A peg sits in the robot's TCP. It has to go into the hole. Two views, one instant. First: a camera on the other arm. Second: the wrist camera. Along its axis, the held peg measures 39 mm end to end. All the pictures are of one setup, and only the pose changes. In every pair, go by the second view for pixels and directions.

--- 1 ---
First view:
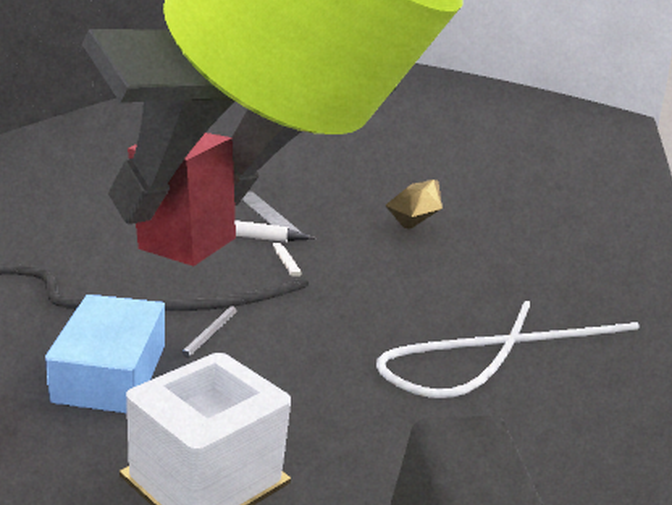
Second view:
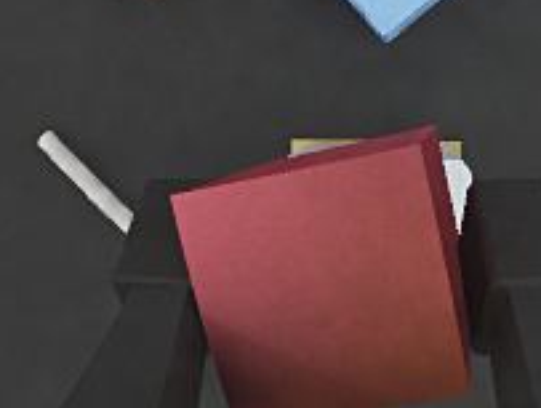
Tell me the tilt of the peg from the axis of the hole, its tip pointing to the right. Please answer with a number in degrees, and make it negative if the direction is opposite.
6
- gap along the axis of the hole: 56.2 mm

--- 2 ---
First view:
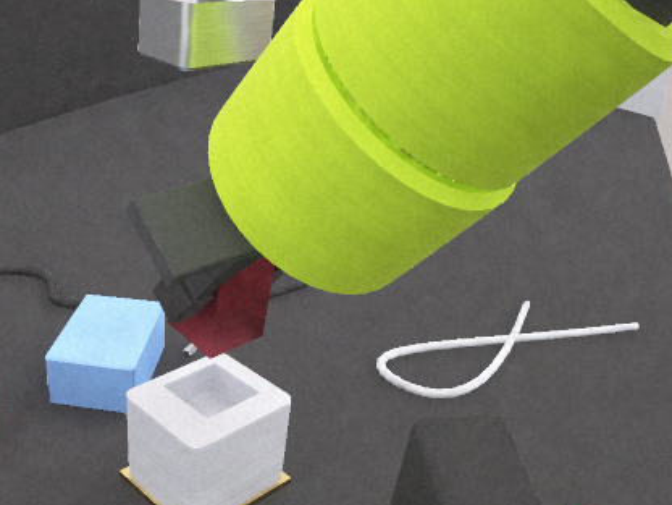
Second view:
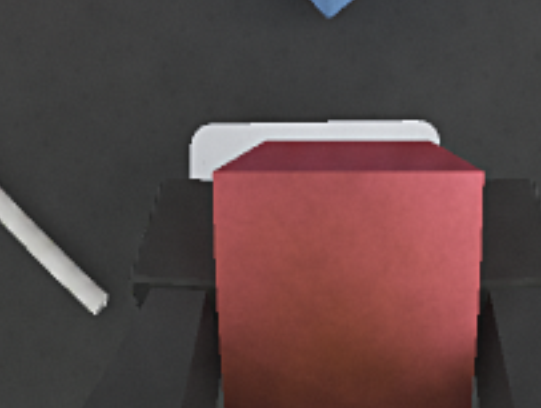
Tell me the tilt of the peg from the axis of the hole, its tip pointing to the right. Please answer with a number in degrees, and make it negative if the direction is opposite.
1
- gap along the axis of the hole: 25.5 mm

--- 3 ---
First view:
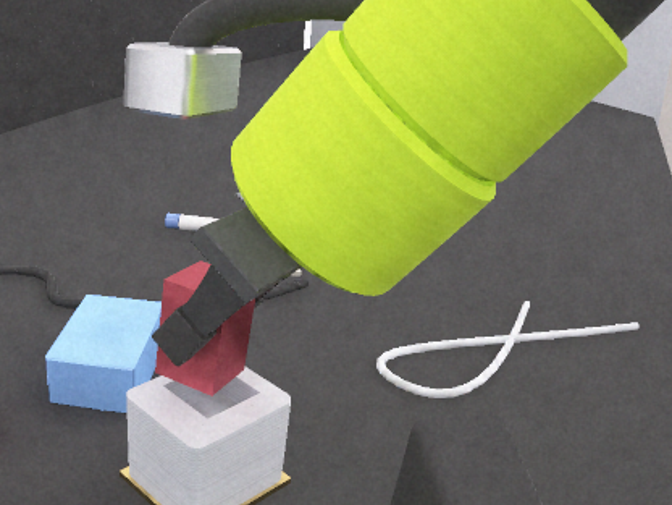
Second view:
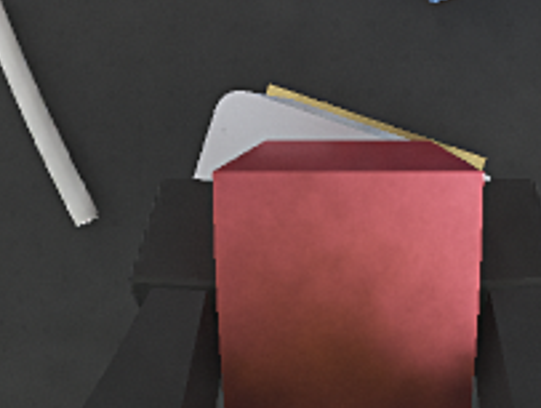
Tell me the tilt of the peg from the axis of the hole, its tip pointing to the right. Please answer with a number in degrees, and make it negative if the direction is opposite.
-5
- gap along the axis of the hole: 5.9 mm
